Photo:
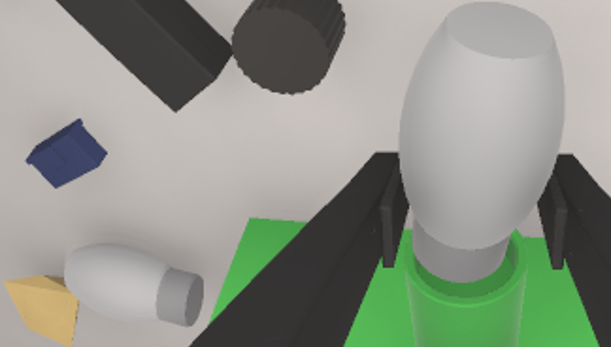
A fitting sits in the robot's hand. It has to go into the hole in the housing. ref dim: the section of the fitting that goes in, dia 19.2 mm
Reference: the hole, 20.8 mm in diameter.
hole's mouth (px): (465, 253)
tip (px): (458, 245)
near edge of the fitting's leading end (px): (458, 282)
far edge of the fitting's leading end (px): (458, 212)
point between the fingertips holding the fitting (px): (473, 177)
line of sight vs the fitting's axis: 39°
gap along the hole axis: 0.13 cm
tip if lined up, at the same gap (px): (465, 249)
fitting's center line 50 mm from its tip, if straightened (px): (454, 31)
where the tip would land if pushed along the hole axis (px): (458, 249)
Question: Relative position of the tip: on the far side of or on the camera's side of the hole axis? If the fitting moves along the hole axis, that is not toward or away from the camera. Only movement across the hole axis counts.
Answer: far side
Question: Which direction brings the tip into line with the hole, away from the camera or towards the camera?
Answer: towards
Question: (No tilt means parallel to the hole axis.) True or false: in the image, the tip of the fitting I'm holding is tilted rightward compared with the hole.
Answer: False
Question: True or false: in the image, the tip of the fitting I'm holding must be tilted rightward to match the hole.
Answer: True
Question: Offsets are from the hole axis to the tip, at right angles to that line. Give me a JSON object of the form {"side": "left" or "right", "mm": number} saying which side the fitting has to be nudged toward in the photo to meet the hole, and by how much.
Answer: {"side": "right", "mm": 1.4}
